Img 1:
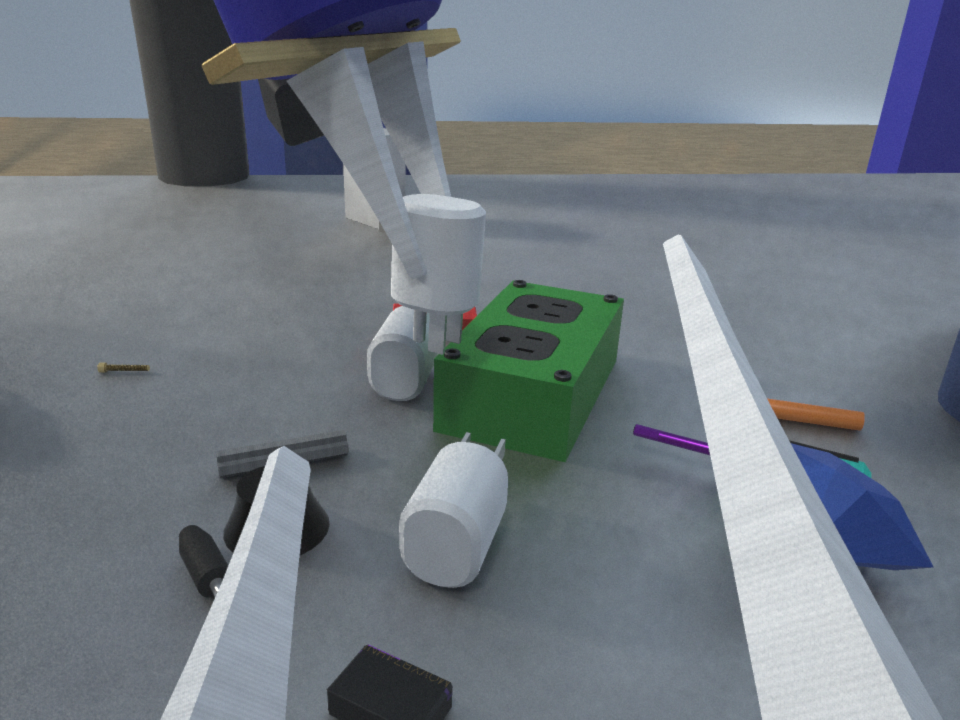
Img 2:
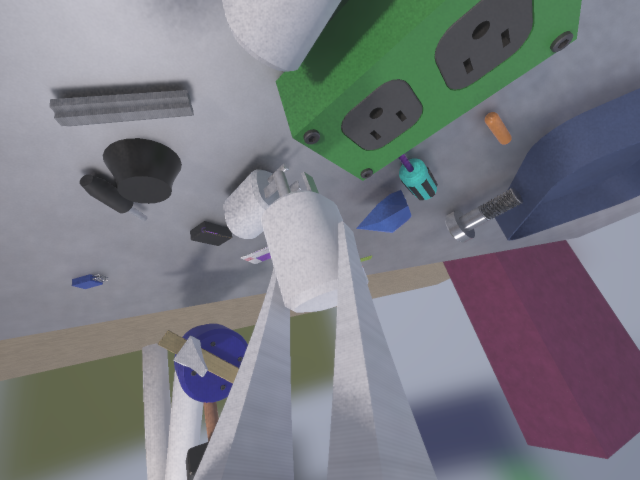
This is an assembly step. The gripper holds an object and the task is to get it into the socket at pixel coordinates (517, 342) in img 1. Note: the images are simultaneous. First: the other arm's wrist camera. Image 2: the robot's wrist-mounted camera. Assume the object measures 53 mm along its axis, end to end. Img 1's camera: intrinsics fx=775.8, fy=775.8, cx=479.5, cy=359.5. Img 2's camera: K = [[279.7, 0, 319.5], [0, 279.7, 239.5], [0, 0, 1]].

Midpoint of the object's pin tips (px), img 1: (432, 344)
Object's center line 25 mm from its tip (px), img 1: (436, 279)
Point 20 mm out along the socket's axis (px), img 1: (520, 296)
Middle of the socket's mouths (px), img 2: (382, 120)
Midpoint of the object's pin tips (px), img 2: (287, 178)
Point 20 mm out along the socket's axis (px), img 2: (400, 157)
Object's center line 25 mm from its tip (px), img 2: (306, 230)
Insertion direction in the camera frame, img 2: [-0.26, -0.89, 0.37]
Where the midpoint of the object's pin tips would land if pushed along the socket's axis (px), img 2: (281, 157)
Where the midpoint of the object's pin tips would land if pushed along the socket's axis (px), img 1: (432, 371)
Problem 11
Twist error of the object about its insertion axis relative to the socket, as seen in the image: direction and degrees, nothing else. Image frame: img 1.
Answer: clockwise 6.0°
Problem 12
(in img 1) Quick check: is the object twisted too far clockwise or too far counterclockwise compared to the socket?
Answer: clockwise
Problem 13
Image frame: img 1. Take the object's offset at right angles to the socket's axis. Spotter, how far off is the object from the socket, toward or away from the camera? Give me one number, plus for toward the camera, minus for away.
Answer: +30 mm
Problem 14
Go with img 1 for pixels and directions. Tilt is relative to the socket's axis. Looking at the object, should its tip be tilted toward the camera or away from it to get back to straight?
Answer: away
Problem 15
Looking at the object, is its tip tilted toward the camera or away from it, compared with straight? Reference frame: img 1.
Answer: toward
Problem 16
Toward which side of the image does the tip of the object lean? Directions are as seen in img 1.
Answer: Left
